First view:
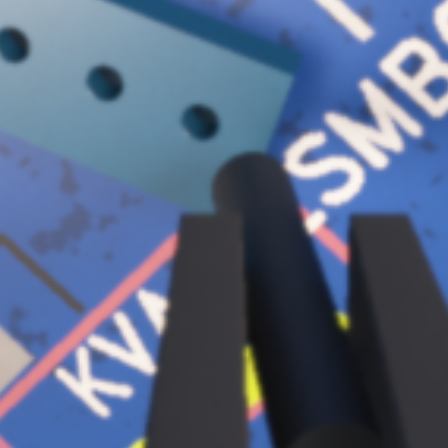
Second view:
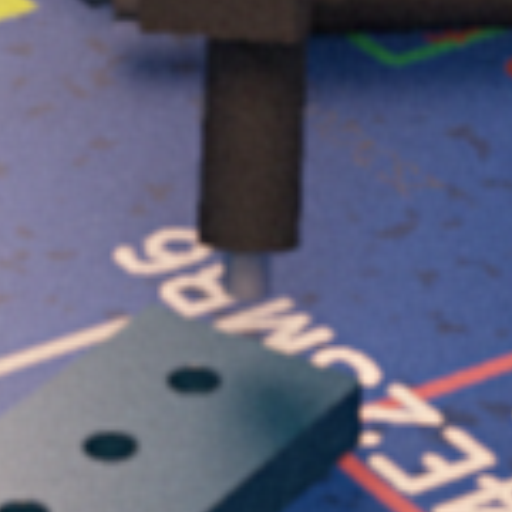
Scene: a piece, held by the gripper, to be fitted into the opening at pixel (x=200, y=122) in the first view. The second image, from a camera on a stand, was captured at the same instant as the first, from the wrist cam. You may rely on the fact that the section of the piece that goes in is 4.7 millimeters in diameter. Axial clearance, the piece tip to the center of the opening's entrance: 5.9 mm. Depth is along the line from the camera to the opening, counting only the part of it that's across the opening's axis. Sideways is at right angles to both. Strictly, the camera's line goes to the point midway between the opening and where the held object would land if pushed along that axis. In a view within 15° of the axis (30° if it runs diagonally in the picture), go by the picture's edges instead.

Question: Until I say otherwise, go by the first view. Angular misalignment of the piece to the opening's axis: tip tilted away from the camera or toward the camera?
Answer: away
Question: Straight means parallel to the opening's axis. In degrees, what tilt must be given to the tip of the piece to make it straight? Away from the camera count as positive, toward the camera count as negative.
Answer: -11°
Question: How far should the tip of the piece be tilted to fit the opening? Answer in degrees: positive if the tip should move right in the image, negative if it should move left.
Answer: +17°
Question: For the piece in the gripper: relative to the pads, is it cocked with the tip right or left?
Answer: left
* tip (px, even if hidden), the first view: (246, 170)
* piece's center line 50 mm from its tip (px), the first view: (322, 428)
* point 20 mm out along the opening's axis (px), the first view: (158, 199)
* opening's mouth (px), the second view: (193, 380)
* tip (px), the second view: (245, 295)
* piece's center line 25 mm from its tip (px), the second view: (256, 45)
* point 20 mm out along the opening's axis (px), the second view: (194, 204)
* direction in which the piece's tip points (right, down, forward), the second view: [-0.01, 0.98, 0.19]
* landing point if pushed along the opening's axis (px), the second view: (244, 345)
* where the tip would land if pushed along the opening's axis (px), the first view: (255, 149)
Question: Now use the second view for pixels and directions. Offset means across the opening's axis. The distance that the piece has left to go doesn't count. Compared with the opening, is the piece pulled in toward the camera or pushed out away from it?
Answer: Pushed out
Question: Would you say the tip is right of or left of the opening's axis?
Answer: right
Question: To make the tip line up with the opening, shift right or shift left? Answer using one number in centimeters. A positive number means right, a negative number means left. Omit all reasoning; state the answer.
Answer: -0.50
